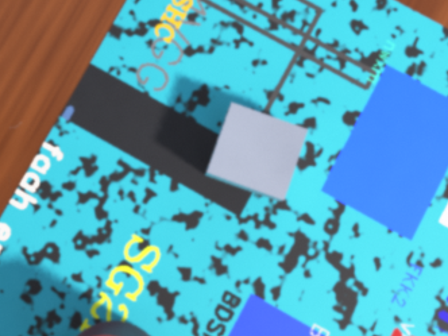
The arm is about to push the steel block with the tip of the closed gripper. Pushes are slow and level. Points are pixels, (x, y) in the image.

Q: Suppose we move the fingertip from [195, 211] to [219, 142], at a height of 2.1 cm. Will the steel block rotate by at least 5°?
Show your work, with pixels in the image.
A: In the image, it goes mostly up.
The center of mass is at [255, 152].
The push's line passes left of the center of mass.
Pushing up, left of the center of mass, turns it clockwise.
Answer: Yes.
